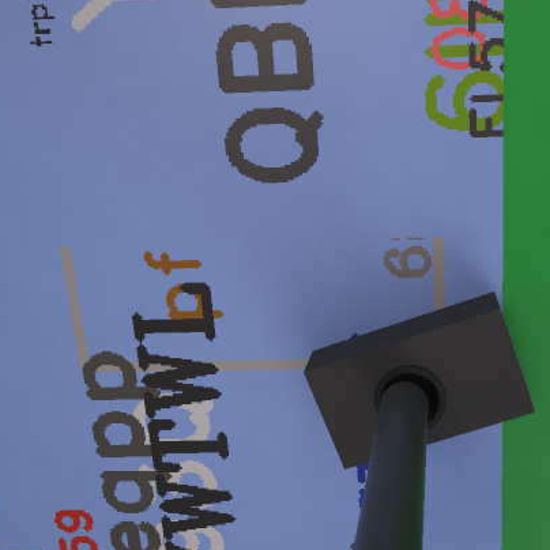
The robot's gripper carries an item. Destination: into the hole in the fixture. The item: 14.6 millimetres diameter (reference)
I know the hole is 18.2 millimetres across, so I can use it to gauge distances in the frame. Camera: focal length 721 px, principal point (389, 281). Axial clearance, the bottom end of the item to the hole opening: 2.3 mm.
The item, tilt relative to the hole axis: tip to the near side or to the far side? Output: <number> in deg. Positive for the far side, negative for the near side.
0.9

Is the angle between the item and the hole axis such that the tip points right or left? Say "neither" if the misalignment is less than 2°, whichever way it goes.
neither

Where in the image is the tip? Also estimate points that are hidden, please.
(404, 403)

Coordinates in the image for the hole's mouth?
(410, 400)

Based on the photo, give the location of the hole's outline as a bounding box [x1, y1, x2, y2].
[381, 374, 439, 427]

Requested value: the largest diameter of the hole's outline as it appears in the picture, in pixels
58

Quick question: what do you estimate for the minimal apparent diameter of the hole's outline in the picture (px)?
53

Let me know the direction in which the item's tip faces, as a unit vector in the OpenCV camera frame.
[0.07, -0.26, 0.96]

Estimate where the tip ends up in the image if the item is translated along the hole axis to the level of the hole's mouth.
(404, 400)

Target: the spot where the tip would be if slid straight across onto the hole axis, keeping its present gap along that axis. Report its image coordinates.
(409, 404)
